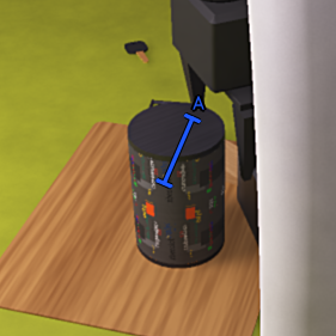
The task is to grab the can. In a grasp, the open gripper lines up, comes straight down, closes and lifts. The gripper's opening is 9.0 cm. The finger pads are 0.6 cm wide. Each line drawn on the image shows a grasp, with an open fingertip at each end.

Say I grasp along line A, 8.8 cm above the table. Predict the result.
It's held firmly, and lifts cleanly.
